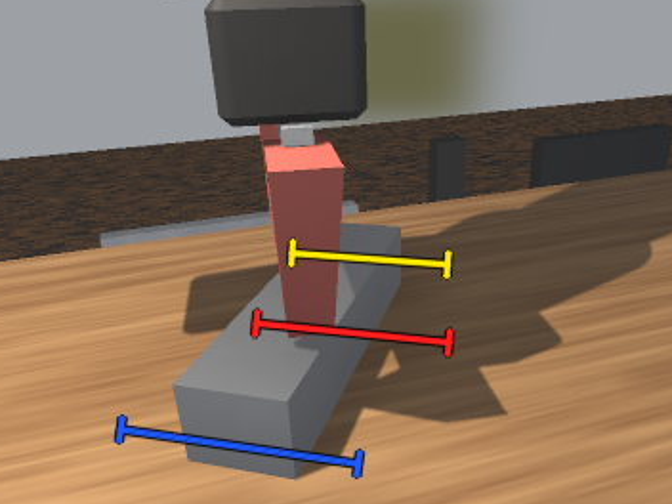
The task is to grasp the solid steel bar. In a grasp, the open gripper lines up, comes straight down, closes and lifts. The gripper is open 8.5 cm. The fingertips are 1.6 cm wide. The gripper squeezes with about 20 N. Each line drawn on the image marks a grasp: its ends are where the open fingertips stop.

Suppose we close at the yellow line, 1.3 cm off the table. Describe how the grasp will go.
It swings in the fingers, since they grip too far from its center of mass.
